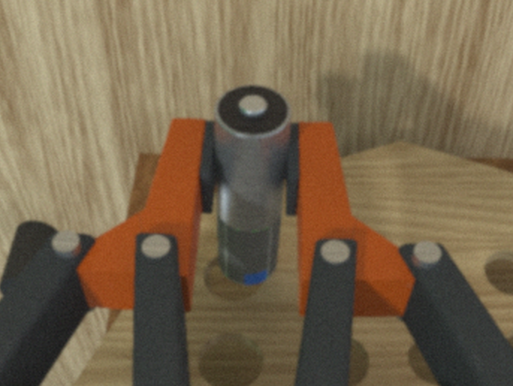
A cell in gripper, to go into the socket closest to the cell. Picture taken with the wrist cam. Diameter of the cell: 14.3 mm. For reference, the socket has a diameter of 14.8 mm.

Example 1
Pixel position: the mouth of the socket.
(233, 275)

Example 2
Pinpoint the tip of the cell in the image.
(247, 260)

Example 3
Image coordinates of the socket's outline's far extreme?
(233, 251)

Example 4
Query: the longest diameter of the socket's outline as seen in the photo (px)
60 px

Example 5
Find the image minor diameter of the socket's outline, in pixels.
48 px

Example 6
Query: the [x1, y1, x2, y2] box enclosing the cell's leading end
[218, 236, 276, 285]

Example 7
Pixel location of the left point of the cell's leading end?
(217, 260)

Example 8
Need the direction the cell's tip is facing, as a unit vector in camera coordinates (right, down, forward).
[-0.05, 0.70, 0.71]

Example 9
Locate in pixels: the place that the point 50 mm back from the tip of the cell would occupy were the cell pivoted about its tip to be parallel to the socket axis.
(248, 97)

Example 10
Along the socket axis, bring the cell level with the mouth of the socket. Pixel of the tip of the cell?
(247, 269)

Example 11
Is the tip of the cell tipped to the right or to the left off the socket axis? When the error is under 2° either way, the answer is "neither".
neither

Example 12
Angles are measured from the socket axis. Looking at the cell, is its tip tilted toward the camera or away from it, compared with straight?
away

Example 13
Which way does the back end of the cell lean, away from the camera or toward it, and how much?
Toward the camera, 4 degrees.

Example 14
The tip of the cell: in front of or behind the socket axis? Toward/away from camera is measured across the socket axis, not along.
Behind

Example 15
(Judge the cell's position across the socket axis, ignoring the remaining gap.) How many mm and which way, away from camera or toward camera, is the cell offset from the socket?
1.8 mm away from the camera.

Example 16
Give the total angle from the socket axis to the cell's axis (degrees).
4°
